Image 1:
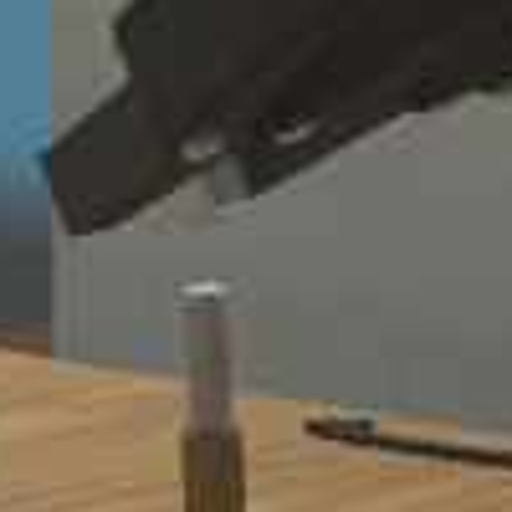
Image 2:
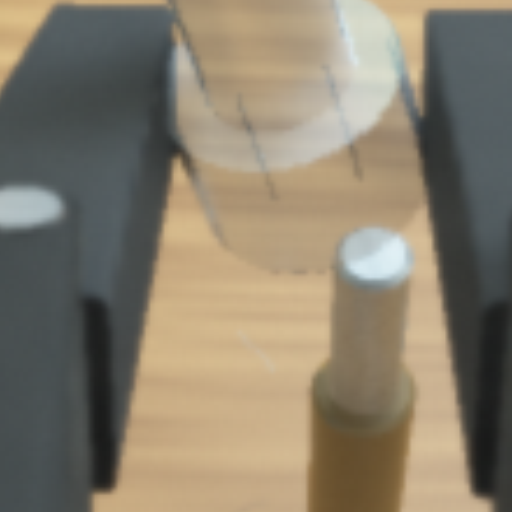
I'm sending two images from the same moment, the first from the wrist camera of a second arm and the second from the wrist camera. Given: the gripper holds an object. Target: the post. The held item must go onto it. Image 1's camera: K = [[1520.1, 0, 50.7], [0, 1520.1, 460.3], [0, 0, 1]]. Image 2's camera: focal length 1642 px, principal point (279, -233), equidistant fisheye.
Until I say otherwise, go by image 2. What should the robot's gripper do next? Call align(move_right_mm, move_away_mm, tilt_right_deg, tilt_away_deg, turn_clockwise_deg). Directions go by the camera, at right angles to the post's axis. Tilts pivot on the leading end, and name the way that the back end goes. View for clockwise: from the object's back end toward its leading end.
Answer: align(5.0, 2.4, 13, 0, 0)
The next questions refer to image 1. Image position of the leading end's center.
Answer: (186, 213)
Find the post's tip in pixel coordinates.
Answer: (205, 289)
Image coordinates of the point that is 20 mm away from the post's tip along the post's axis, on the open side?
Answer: (199, 157)
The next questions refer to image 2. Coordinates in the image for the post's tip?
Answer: (374, 253)
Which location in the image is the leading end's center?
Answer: (316, 181)
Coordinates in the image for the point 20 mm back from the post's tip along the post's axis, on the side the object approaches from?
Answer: (385, 99)
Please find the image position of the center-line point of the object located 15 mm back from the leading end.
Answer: (271, 52)
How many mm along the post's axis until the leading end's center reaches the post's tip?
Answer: 13 mm
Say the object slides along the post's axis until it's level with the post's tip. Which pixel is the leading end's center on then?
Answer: (313, 273)
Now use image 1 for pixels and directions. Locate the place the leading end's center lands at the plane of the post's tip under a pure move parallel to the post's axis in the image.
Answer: (190, 297)
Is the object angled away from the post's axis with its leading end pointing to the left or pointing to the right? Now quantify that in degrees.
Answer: Right, 10°
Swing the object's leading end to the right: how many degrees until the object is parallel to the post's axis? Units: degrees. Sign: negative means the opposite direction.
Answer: -10
